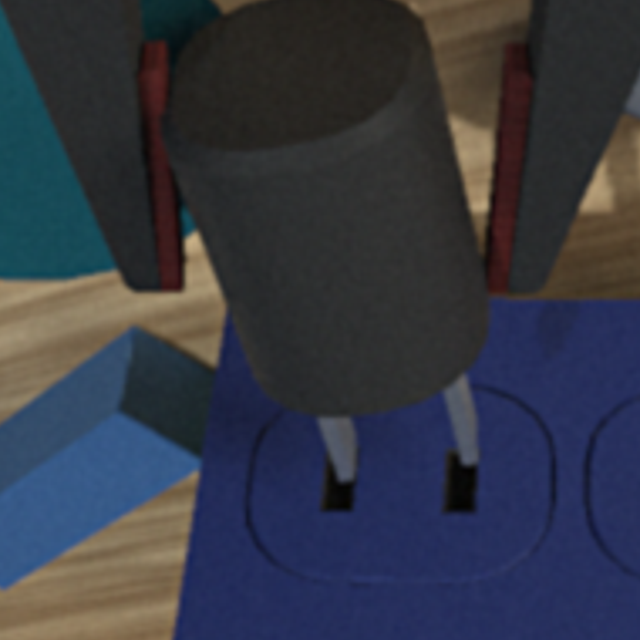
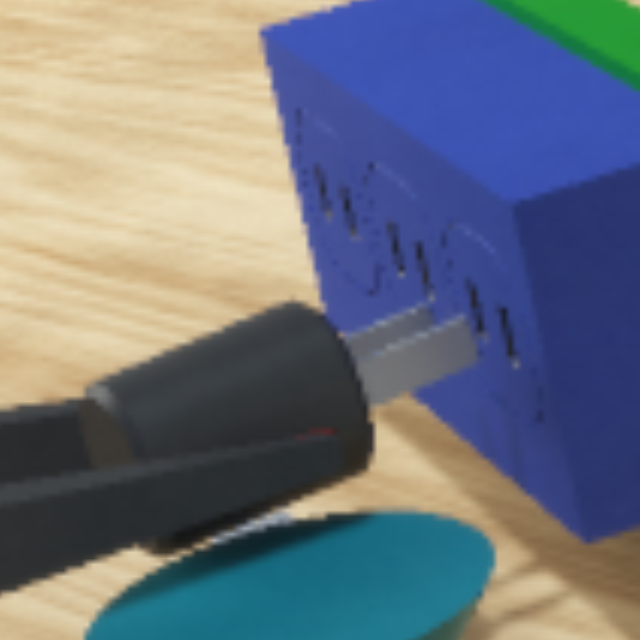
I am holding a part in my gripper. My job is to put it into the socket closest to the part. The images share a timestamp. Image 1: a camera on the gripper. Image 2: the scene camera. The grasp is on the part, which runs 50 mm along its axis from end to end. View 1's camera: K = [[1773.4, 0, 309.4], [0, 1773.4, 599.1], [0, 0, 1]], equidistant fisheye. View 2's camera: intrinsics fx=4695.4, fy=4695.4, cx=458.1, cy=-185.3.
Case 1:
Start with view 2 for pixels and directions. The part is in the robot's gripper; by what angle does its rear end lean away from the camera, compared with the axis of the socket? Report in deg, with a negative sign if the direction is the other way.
-6
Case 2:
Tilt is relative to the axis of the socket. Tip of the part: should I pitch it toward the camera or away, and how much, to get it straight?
Toward, 6°
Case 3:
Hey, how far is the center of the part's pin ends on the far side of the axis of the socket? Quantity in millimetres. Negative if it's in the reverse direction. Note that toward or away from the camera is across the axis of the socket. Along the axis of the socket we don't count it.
1
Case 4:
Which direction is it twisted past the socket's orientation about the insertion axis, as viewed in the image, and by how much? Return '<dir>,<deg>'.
counterclockwise,5
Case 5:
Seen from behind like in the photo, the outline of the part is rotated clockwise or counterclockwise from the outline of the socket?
counterclockwise
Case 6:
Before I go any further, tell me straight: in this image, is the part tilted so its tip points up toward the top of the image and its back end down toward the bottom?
Yes
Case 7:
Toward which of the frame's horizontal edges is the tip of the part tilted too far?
Toward the top edge
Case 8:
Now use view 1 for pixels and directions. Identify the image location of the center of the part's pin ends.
(409, 450)
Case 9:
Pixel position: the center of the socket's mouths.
(400, 479)
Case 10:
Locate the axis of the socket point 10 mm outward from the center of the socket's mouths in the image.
(392, 420)
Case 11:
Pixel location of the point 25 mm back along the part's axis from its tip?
(356, 277)
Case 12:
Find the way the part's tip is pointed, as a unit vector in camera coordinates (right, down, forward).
[0.23, 0.57, 0.79]
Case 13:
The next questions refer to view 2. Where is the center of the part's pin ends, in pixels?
(454, 331)
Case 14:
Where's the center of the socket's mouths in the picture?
(492, 322)
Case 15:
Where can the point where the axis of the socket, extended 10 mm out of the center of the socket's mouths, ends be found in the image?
(422, 345)
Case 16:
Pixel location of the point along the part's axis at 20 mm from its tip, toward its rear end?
(322, 387)
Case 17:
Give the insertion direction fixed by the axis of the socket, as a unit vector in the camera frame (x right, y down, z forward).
[0.92, -0.27, 0.27]
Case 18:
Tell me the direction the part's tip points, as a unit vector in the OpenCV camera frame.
[0.87, -0.33, 0.38]
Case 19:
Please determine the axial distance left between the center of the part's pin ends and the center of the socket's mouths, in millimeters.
5
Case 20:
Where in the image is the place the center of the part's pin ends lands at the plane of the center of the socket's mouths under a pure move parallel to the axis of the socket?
(488, 320)
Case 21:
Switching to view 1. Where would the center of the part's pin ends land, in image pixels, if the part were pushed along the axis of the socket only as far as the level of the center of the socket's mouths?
(412, 479)
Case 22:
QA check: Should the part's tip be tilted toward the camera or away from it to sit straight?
The tip should be tilted 4° away from the camera.
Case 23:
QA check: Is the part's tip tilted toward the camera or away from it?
The tip is tilted 4° toward the camera.
